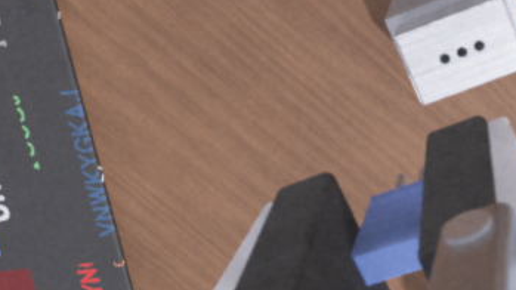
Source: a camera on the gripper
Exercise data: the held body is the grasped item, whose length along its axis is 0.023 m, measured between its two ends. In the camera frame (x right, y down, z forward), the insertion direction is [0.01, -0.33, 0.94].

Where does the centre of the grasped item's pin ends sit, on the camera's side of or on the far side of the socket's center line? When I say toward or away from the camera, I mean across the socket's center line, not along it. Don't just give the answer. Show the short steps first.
Leading end at (424, 170), socket at (461, 52)
Gap along the axis ≈ 43.4 mm
Pushed straight in, it lands at (436, 73)
Its miss has a component of 23.2 px away from the camera
Scale that way ≈ 5.02 px/mm
Offset = 23.2 / 5.02 = 4.6 mm
So: Far side

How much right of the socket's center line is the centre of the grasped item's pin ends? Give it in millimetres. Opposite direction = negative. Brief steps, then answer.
Leading end at (424, 170), socket at (461, 52)
Gap along the axis ≈ 43.4 mm
Pushed straight in, it lands at (436, 73)
Its miss has a component of 23.4 px left
Scale that way ≈ 5.26 px/mm
Offset = 23.4 / 5.26 = 4.4 mm
So: -4.4

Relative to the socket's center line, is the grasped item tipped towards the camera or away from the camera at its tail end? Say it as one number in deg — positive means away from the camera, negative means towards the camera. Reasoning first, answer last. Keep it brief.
Leading end at (424, 170)
20 mm back along its center line: (406, 243)
If it were straight, that would be at (415, 241)
The difference has a component of 3.1 px away from the camera
At about 7.37 px/mm, that's 3.1 / 7.37 = 0.4 mm
Its tail end leans asin(0.4 / 20) = 1° that way, so its leading end points towards the camera
So: 1

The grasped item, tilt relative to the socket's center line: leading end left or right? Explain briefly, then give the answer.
Leading end at (424, 170)
20 mm back along its center line: (406, 243)
If it were straight, that would be at (415, 241)
The difference has a component of 8.5 px left
At about 8.37 px/mm, that's 8.5 / 8.37 = 1.0 mm
Its tail end leans asin(1.0 / 20) = 3° that way, so its leading end points right
So: Right
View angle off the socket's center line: 17°
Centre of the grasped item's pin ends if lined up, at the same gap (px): (458, 143)
